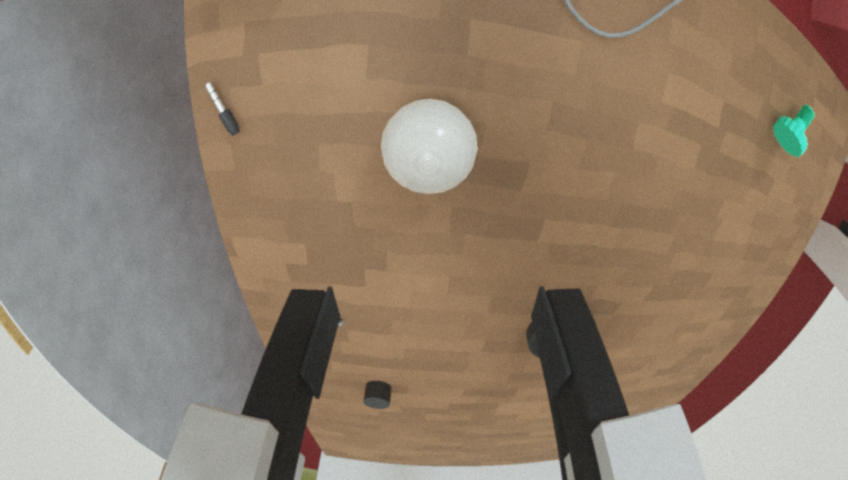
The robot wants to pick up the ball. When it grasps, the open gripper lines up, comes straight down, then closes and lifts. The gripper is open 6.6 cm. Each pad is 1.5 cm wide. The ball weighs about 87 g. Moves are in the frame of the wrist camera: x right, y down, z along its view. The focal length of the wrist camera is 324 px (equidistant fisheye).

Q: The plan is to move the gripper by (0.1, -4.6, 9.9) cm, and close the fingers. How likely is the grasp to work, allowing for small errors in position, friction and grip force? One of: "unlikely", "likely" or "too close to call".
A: unlikely

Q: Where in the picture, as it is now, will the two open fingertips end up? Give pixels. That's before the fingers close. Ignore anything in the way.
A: (378, 199) and (483, 199)
